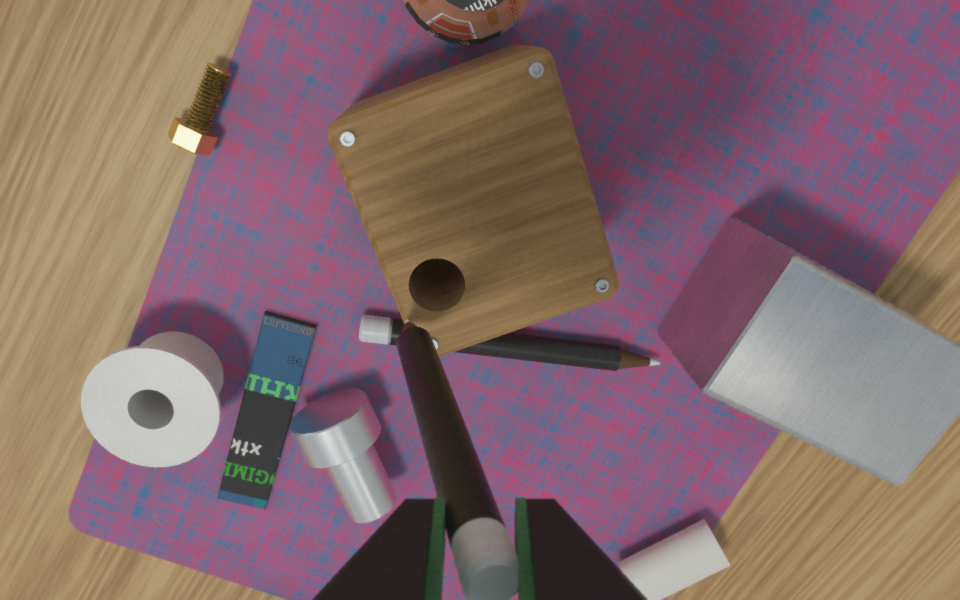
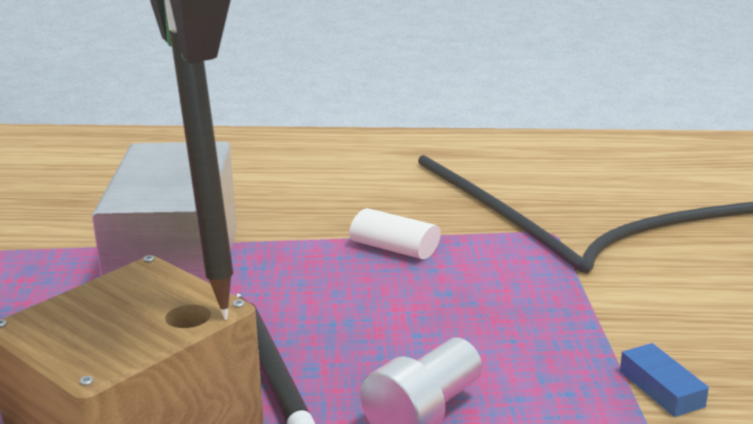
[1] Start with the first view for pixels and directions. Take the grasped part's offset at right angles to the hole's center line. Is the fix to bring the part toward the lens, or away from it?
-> Toward the lens, 11.3 mm.
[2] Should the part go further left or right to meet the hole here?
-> right
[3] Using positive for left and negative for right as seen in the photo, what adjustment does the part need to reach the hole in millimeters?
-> -8.3 mm
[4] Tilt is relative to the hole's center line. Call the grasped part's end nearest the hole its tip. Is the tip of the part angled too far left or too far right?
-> Too far left
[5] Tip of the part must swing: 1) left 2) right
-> 2
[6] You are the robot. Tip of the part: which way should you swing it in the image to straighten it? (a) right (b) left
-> a
